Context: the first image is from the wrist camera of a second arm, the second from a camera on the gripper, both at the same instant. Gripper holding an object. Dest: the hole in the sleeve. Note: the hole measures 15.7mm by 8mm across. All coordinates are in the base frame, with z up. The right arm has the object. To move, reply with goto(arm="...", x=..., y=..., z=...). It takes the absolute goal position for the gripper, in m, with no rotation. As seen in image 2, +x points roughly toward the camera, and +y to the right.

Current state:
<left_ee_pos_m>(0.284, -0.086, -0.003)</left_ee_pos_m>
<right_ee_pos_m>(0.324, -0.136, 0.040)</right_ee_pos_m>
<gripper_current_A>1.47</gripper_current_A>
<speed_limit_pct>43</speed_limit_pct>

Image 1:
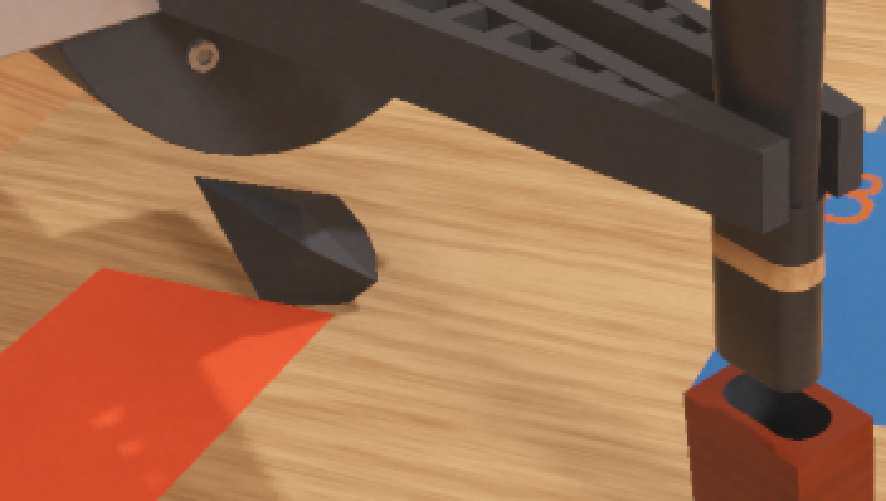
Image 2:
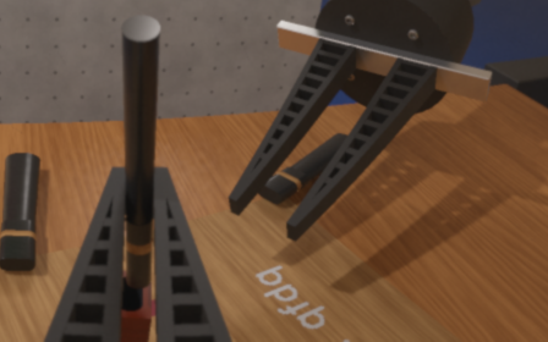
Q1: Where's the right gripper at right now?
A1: (0.324, -0.136, 0.040)

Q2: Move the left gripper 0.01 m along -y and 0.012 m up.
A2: goto(arm="left", x=0.284, y=-0.096, z=0.009)

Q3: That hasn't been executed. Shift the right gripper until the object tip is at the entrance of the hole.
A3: goto(arm="right", x=0.325, y=-0.138, z=0.032)

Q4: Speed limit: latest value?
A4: 43%
